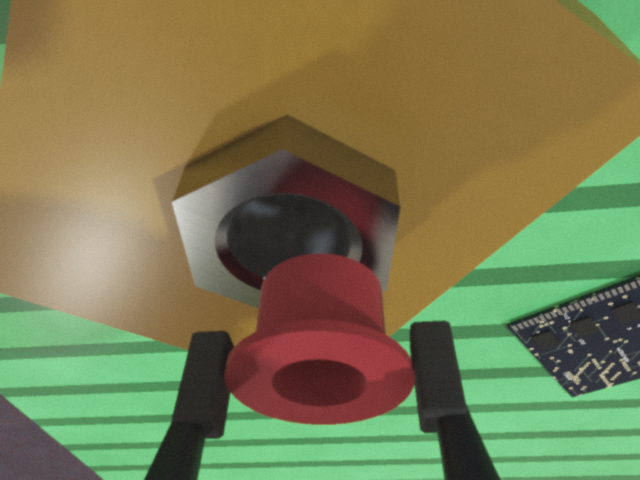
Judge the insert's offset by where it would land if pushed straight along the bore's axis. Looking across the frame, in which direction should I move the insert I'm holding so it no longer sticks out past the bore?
To the left.
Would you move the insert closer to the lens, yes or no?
Yes
